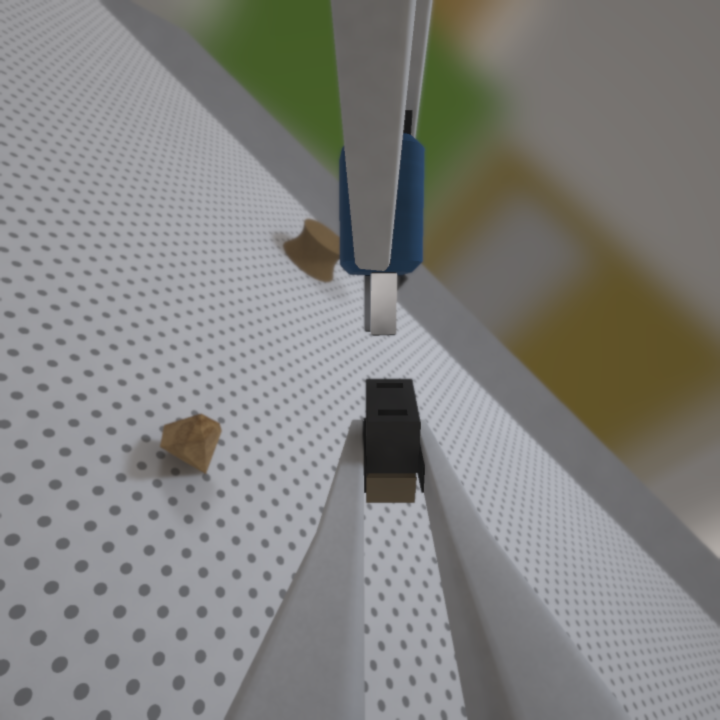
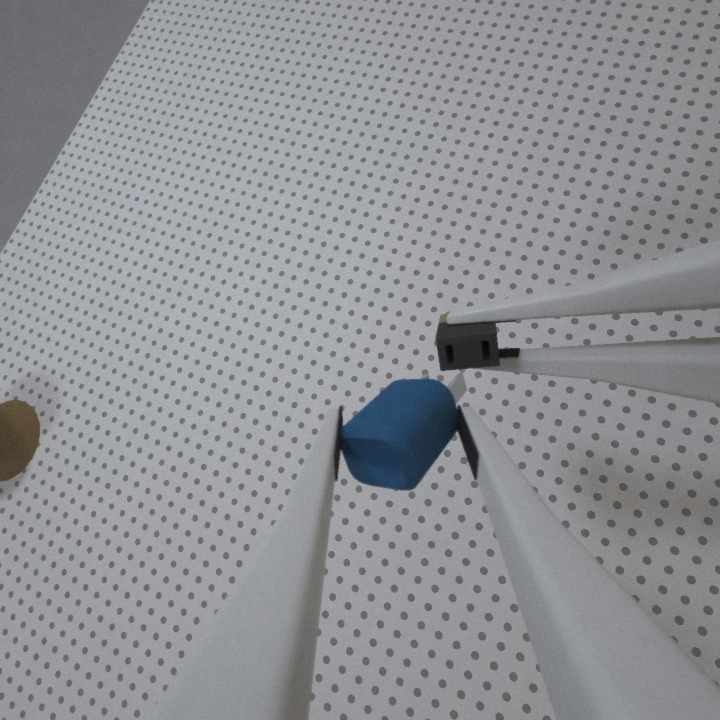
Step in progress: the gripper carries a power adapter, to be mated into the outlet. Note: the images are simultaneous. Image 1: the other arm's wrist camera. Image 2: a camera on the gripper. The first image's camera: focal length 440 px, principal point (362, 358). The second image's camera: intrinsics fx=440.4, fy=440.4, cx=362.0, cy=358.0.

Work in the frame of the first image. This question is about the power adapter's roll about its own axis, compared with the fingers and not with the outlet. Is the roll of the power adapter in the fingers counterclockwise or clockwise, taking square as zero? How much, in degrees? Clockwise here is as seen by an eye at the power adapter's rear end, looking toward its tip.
20° counterclockwise

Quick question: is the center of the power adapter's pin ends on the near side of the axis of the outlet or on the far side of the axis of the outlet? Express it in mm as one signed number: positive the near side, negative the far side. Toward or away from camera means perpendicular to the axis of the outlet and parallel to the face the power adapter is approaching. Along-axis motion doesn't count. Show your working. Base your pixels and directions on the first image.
The first image: tip at (379, 333), outlet at (391, 398)
The second image: tip at (445, 381), outlet at (467, 352)
Let g be the gap along the axis, d the offset away from the first image's camera, and s the offset to the right in the first image
s ≈ -3.7 mm
In the first image it looks 16.8 mm out along the axis: 0.83 g + 0.55 d + 0.01 s = 16.8
In the second image it looks -6.7 mm across the axis (right is positive): -1.0 d - 0.09 s = -6.7
Solving: g = 15.6 mm, d = 7.0 mm
Final answer: -7.0

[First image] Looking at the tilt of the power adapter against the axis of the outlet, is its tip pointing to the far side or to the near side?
near side

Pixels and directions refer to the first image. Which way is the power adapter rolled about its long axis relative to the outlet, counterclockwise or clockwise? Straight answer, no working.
counterclockwise
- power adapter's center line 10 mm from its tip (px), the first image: (379, 294)
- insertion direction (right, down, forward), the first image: [0.00, 0.88, 0.48]
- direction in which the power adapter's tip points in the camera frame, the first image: [0.00, 0.99, 0.14]
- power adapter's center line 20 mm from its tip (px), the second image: (418, 411)
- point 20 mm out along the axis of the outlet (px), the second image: (466, 376)
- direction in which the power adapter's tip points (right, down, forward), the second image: [0.55, -0.41, 0.73]
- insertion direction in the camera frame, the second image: [0.23, -0.41, 0.89]
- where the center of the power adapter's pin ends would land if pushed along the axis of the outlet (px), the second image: (448, 362)
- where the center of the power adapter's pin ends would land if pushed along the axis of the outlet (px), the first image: (378, 383)
